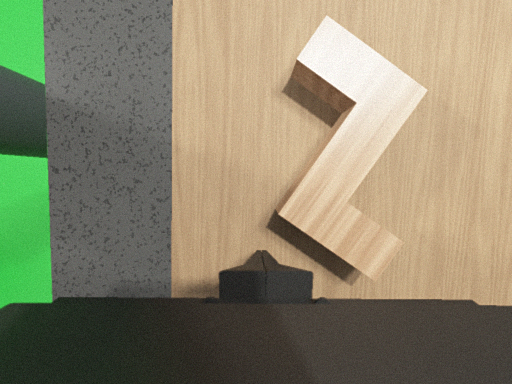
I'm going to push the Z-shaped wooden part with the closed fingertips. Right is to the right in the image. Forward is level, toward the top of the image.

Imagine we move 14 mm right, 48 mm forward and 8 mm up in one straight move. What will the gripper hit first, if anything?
The Z-shaped wooden part

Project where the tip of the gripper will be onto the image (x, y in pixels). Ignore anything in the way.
(289, 167)
